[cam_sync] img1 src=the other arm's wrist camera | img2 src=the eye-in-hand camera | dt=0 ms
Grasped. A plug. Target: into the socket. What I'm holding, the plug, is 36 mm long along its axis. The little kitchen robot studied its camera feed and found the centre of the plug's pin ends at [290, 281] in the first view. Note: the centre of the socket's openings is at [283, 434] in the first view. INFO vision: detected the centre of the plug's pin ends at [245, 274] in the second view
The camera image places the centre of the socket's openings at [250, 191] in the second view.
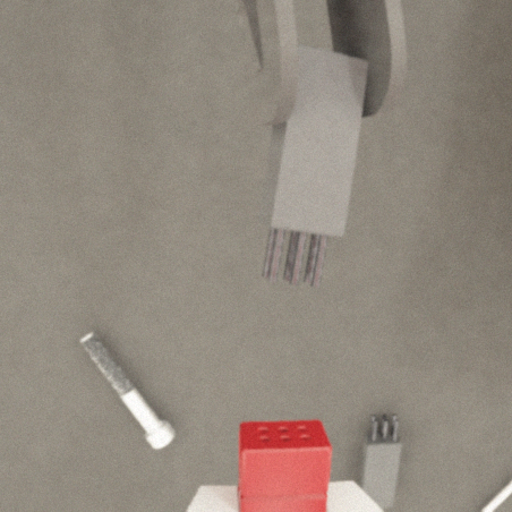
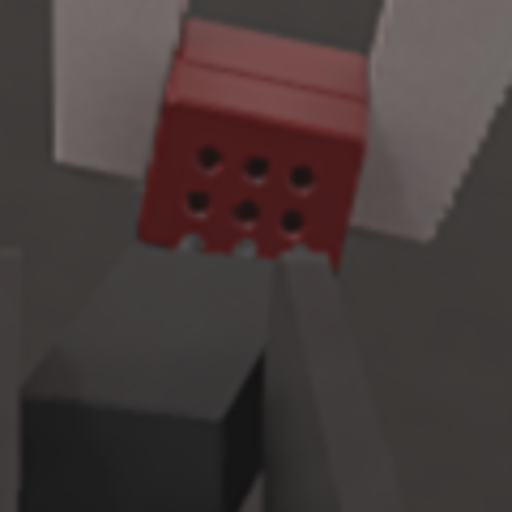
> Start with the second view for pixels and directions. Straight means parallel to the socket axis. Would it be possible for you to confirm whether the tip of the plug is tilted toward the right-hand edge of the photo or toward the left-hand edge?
It is tilted toward the right-hand edge.

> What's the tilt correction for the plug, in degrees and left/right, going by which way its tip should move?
9° left

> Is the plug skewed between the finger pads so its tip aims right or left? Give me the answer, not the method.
right

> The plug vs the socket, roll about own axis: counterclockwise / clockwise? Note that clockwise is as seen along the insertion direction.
counterclockwise

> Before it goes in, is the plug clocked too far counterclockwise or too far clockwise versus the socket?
counterclockwise

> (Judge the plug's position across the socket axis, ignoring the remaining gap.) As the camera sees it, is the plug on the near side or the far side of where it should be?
the near side

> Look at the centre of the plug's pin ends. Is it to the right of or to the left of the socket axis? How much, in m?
0.0003 m right
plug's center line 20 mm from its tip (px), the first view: [311, 154]
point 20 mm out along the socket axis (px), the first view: [287, 325]
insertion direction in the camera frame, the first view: [0.00, 1.00, 0.05]
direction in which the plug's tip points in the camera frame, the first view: [-0.16, 0.99, 0.04]
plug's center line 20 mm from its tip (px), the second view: [179, 376]
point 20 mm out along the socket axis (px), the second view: [239, 280]
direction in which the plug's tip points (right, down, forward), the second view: [0.25, -0.30, 0.92]
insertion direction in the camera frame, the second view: [0.10, -0.33, 0.94]
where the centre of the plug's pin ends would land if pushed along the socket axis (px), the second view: [260, 149]
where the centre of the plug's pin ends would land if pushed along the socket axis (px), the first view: [285, 442]
